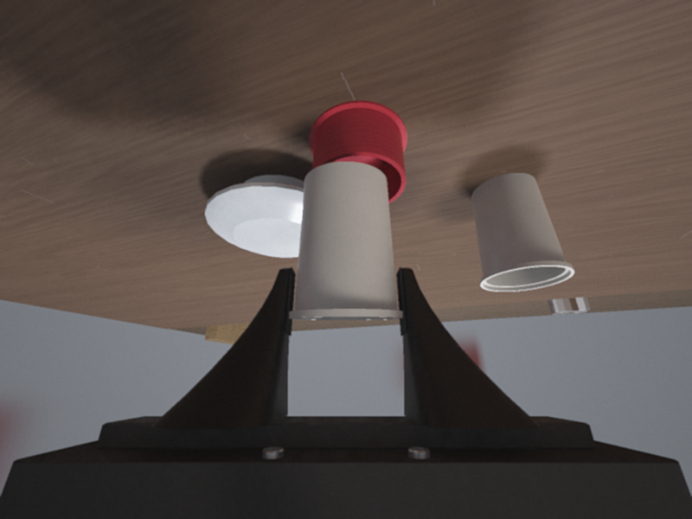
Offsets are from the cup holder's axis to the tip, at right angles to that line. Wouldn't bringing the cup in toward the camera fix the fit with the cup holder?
No
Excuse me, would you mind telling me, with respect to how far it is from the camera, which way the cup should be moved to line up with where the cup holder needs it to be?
Farther from the camera
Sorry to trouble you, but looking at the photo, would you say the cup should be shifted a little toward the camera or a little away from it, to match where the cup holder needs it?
away
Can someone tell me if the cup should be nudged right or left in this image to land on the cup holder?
It should be nudged right.
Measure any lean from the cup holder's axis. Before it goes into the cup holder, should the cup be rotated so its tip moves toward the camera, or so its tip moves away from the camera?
It should be rotated so its tip moves away from the camera.
